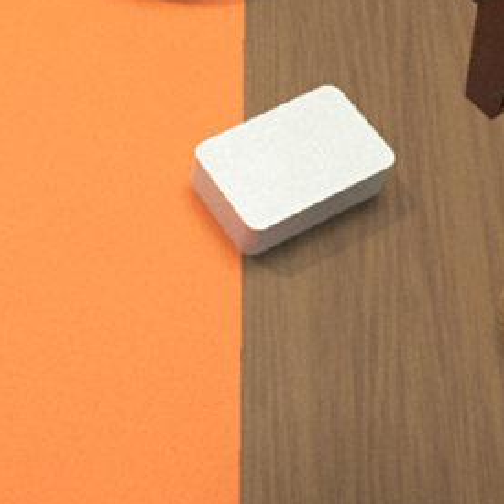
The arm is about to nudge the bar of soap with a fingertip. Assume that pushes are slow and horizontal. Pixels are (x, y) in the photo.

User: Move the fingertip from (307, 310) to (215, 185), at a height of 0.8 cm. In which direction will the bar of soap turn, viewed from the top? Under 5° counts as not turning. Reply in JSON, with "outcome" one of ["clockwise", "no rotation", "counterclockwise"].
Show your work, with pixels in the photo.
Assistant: In the photo, it goes mostly up.
The center of mass is at (290, 168). Projected to the push's height, it's at (288, 174).
The push's line passes left of the center of mass.
Pushing up, left of the center of mass, turns it clockwise.
Answer: {"outcome": "clockwise"}
